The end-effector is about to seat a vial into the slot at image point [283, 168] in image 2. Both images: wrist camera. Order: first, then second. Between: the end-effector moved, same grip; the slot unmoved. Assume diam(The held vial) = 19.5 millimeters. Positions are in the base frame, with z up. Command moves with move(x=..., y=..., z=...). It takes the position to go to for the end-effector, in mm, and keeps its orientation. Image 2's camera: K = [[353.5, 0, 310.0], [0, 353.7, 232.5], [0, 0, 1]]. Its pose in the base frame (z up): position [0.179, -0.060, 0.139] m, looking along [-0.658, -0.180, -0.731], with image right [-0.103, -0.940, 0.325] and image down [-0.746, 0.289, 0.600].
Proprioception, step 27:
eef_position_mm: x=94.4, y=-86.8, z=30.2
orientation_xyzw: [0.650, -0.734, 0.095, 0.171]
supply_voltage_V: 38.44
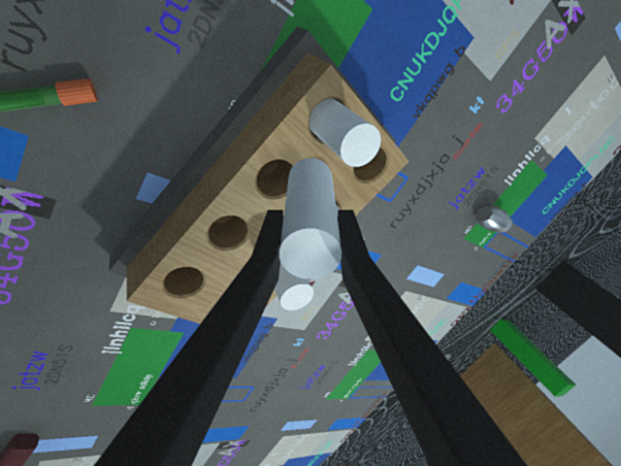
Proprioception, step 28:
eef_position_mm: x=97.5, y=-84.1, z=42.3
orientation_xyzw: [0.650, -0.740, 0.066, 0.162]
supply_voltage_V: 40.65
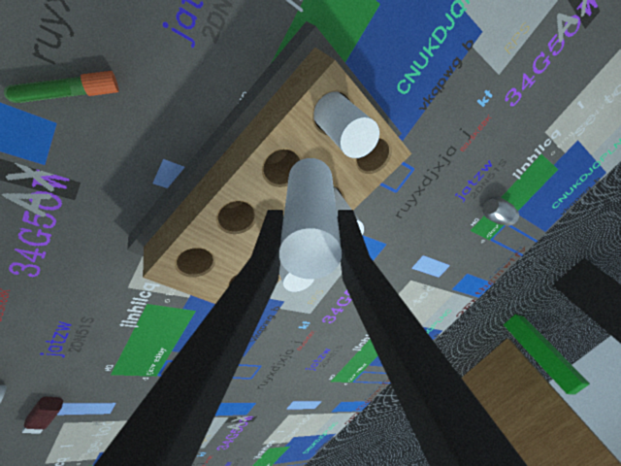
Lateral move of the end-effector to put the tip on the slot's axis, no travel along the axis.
move(x=83.1, y=-79.5, z=42.3)
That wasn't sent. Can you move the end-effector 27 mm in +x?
move(x=124.5, y=-84.1, z=42.3)
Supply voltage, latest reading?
40.65 V
